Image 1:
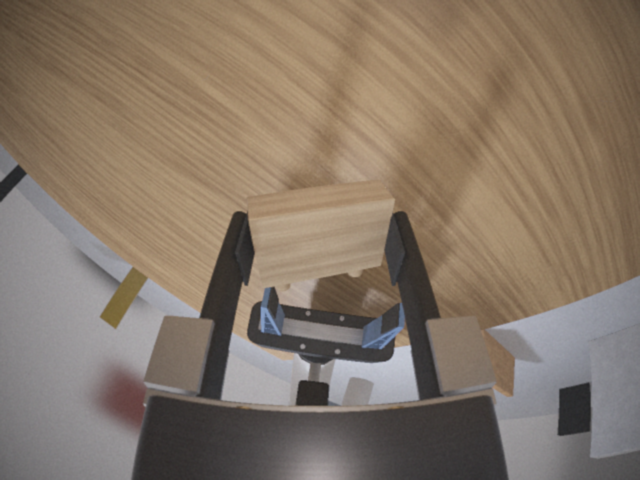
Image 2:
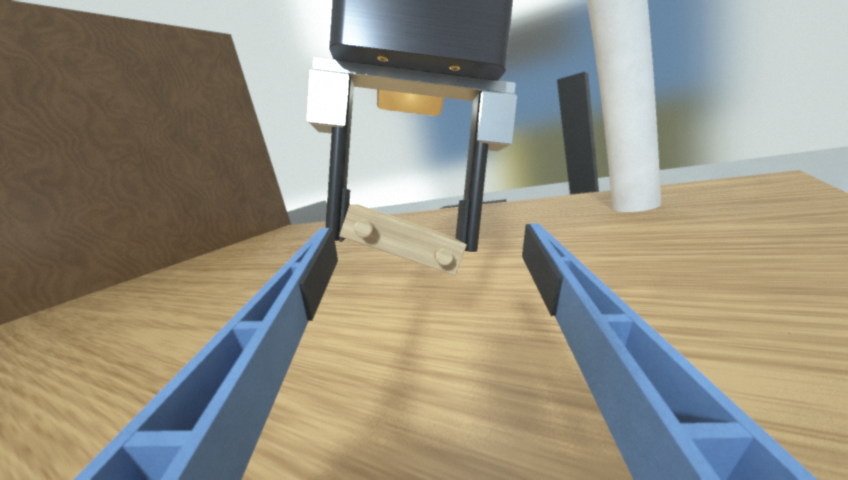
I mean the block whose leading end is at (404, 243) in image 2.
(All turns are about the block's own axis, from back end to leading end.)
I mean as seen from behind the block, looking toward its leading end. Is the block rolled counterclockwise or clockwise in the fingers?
Counterclockwise
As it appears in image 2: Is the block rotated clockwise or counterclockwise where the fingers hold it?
Clockwise
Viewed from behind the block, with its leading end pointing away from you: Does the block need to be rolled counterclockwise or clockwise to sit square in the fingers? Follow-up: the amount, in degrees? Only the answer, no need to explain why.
14° clockwise
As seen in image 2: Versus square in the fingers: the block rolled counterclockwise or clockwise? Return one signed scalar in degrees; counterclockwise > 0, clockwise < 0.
-14
